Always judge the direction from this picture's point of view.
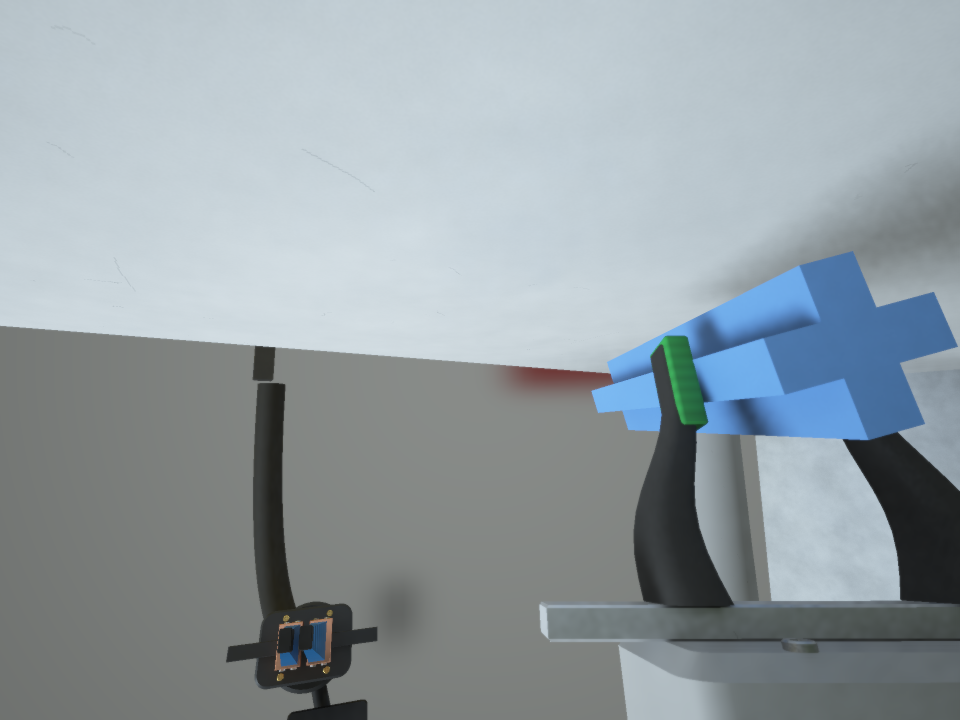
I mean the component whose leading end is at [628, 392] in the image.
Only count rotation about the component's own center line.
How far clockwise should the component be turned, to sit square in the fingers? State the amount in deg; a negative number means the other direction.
15
